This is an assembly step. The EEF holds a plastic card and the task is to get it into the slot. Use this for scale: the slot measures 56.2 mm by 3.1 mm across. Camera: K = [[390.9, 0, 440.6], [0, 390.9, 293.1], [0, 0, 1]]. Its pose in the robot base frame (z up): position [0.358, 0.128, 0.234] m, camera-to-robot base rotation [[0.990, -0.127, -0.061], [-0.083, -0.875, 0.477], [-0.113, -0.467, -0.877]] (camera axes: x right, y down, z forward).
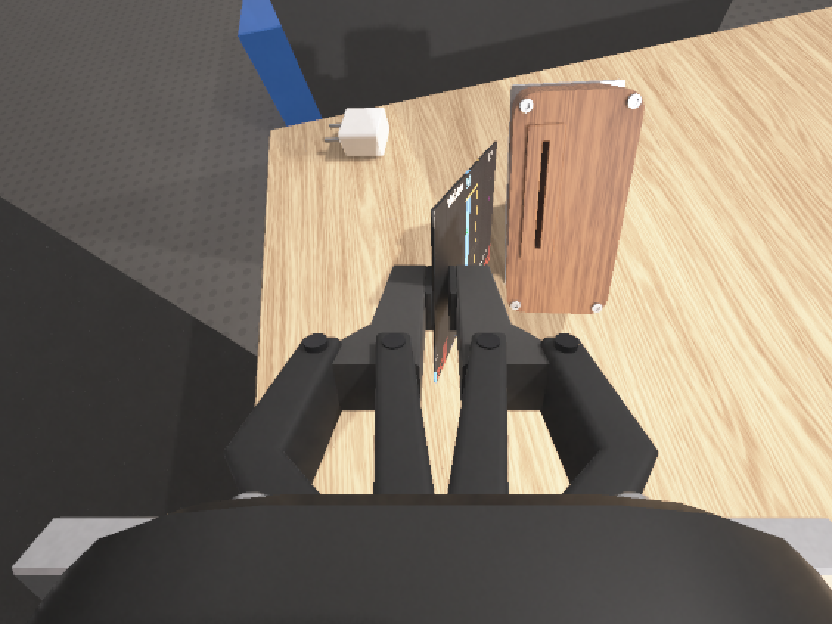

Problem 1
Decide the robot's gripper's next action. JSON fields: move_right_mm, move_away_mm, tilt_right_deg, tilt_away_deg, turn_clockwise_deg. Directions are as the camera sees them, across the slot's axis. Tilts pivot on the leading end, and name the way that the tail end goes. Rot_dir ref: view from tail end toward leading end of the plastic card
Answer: {"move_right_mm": 23.2, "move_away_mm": 11.4, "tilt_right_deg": 9, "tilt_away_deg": 1, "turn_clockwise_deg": -3}
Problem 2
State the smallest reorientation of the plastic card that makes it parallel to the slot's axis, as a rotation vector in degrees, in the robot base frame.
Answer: [0, 5, 8]
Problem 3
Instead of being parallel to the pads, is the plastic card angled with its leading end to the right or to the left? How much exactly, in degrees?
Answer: 17 degrees right
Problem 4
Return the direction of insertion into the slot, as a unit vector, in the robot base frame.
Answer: [0.15, 0.84, -0.52]
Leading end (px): (492, 204)
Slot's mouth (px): (541, 198)
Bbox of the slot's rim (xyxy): [534, 141, 549, 248]
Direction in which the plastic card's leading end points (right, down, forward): [0.29, -0.50, 0.81]
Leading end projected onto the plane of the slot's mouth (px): (493, 184)
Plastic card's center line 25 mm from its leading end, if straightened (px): (490, 224)
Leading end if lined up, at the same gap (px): (547, 221)
